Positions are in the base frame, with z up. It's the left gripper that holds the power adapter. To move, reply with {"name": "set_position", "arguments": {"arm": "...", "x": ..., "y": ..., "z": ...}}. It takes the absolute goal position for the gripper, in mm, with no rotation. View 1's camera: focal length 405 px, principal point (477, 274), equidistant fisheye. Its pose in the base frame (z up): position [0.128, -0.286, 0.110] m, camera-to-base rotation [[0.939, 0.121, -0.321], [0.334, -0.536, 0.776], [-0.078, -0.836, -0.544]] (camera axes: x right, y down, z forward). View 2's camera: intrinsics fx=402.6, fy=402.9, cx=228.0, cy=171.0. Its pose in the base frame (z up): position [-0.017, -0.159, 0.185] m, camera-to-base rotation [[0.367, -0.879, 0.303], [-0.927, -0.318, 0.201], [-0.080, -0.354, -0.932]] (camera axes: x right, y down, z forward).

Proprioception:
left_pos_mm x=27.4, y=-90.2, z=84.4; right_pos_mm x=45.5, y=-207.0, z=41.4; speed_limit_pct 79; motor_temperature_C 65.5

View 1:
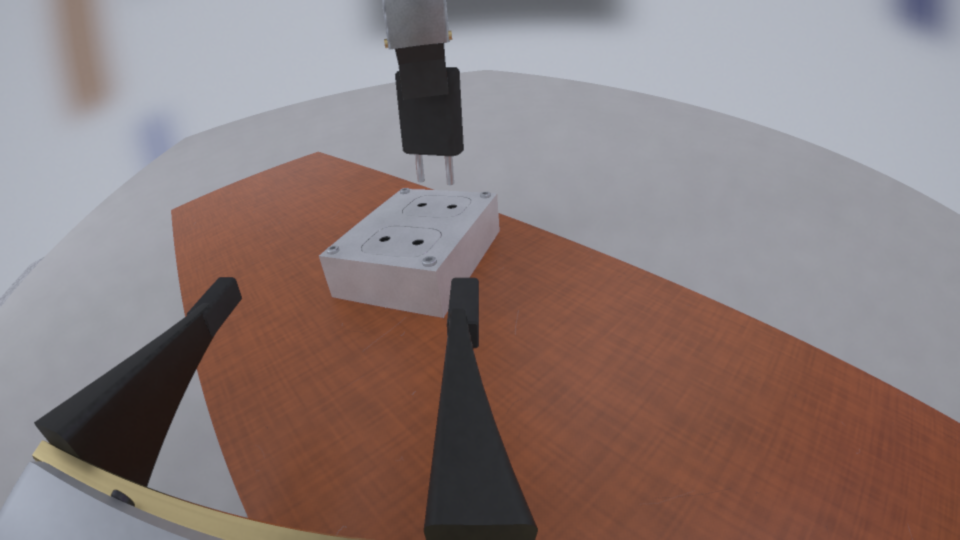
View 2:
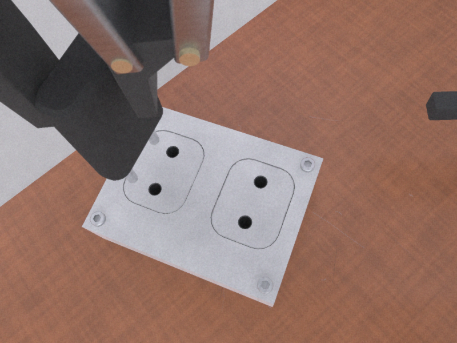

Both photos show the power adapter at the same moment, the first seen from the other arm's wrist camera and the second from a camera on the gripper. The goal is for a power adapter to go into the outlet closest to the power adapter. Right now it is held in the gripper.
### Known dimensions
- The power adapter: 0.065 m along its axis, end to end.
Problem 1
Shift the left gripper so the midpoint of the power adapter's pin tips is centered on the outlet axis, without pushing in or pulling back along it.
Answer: {"name": "set_position", "arguments": {"arm": "left", "x": 29.1, "y": -95.7, "z": 84.4}}
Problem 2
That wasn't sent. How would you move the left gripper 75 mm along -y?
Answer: {"name": "set_position", "arguments": {"arm": "left", "x": 27.4, "y": -165.2, "z": 84.4}}
